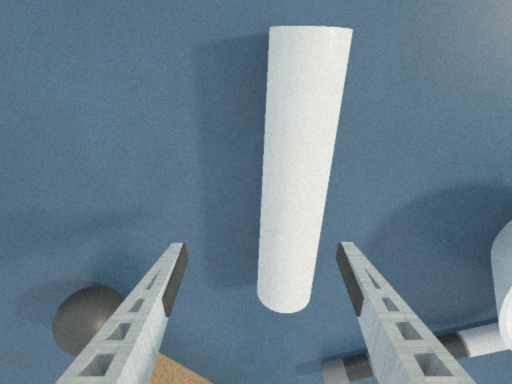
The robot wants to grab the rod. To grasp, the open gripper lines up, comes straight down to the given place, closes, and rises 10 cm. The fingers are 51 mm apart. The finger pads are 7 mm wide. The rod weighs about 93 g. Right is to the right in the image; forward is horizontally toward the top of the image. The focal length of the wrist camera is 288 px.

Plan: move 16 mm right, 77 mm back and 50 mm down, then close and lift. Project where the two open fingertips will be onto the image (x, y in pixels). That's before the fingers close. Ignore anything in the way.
(244, 299) and (327, 299)

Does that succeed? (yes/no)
no

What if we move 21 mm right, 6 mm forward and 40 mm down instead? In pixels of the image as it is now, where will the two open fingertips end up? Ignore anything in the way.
(251, 185) and (363, 184)

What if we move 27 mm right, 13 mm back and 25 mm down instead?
(264, 240) and (380, 239)

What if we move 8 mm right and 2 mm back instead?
(210, 257) and (358, 256)

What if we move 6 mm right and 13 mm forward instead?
(202, 219) and (361, 218)

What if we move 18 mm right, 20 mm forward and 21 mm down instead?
(242, 173) and (379, 171)

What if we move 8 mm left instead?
(164, 251) and (313, 250)

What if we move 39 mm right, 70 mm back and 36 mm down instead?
(284, 312) and (375, 311)
